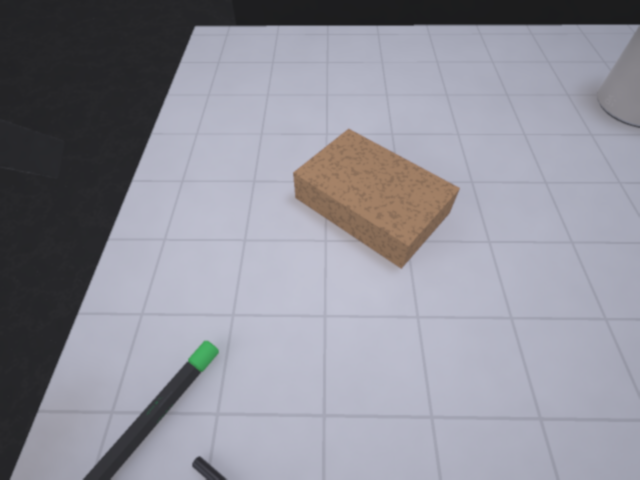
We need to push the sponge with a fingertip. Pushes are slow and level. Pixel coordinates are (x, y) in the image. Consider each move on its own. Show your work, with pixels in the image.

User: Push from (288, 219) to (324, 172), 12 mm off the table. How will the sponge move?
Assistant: Center of mass: (373, 193)
Looking along the push, its line passes 40 mm left of the center of mass.
Pushing on the left turns it clockwise.
Answer: It slides, and turns clockwise by about 25° (seen from above).

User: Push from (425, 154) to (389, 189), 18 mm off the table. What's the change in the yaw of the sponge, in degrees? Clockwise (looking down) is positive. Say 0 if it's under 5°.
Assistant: Center of mass: (373, 193)
Looking along the push, its line passes 9 mm left of the center of mass.
Pushing on the left turns it clockwise.
Answer: 15

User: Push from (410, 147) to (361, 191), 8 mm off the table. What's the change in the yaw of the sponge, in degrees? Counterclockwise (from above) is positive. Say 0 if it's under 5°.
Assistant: Center of mass: (373, 193)
Looking along the push, its line passes 9 mm right of the center of mass.
Pushing on the right turns it counterclockwise.
Answer: 29

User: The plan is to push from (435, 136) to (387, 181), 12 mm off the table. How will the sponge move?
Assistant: Center of mass: (373, 193)
Looking along the push, its line passes 1 mm left of the center of mass.
That leaves almost no lever to turn it.
Answer: It slides along with almost no turn.

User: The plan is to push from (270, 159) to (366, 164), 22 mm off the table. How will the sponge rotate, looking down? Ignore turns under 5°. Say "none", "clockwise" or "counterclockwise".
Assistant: Center of mass: (373, 193)
Looking along the push, its line passes 19 mm left of the center of mass.
Pushing on the left turns it clockwise.
Answer: clockwise
